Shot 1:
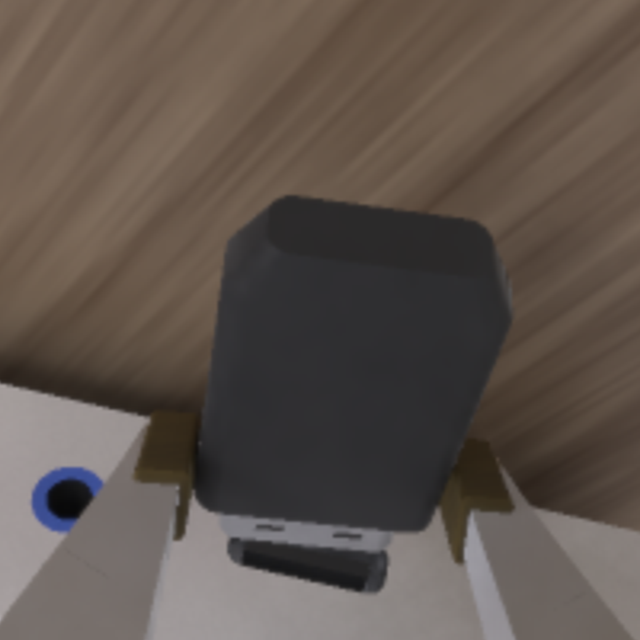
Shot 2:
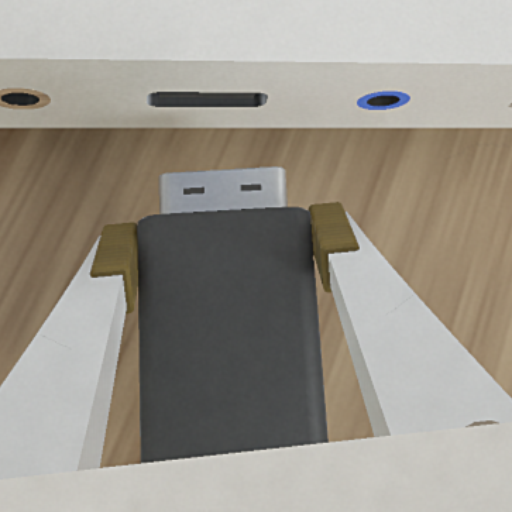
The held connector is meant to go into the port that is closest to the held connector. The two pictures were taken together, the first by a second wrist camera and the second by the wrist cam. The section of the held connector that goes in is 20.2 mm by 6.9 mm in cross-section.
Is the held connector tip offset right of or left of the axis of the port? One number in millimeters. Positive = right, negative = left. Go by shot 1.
-1.5

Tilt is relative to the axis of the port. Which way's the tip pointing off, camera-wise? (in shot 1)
Toward the camera.

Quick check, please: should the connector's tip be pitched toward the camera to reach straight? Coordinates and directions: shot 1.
No

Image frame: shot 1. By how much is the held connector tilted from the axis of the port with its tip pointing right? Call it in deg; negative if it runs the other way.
1

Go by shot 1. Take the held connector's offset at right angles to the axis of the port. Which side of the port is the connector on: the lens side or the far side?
the lens side

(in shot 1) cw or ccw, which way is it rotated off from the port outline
ccw

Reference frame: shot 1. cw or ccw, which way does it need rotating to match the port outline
cw
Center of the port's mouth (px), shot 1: (308, 553)
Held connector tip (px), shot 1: (306, 519)
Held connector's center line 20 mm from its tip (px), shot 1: (332, 420)
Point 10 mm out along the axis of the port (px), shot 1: (321, 515)
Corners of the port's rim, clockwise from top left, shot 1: (236, 510), (391, 546), (383, 598), (223, 561)
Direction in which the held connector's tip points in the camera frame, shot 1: [-0.18, 0.68, 0.71]
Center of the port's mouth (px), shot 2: (207, 99)
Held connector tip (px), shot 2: (222, 174)
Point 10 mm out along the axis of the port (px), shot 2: (208, 156)
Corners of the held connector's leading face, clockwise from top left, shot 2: (157, 172), (285, 165), (284, 175), (161, 182)
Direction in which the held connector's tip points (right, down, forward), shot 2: [-0.06, -0.94, 0.33]
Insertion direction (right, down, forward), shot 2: [-0.05, -0.93, 0.37]
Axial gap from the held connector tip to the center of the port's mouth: 14.1 mm
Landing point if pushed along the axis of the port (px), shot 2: (219, 92)
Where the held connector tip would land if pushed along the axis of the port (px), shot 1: (289, 574)

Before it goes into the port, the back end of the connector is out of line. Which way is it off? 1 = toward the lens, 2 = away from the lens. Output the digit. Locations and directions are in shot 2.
2

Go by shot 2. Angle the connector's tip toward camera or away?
away

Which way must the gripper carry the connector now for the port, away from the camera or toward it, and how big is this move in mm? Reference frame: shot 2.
Away from the camera, 3.1 mm.

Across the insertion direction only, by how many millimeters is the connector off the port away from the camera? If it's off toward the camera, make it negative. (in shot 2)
-3.1 mm
